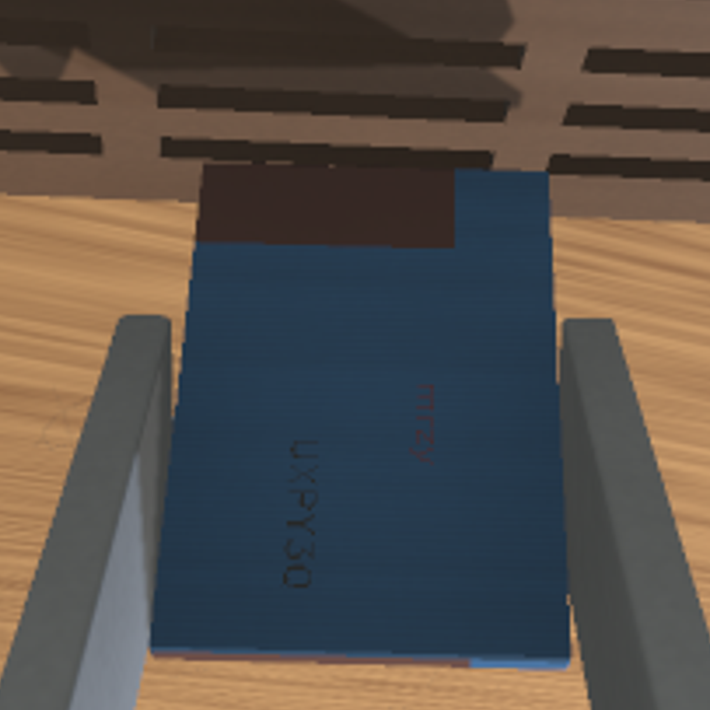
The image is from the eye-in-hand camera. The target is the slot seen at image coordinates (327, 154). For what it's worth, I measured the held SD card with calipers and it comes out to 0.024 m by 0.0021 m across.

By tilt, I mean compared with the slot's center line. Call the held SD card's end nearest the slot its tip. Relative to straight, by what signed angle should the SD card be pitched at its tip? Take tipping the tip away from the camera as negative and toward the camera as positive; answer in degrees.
+2°
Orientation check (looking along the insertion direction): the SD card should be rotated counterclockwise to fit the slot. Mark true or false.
False
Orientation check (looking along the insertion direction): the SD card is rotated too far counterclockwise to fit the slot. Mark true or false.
True
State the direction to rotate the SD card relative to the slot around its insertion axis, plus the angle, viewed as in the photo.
clockwise, 4°
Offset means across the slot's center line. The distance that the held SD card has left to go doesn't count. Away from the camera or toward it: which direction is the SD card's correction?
Away from the camera.
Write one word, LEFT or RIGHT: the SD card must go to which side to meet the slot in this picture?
LEFT
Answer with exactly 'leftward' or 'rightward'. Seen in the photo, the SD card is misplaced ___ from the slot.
rightward
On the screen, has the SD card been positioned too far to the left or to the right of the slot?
It has been positioned too far to the right.
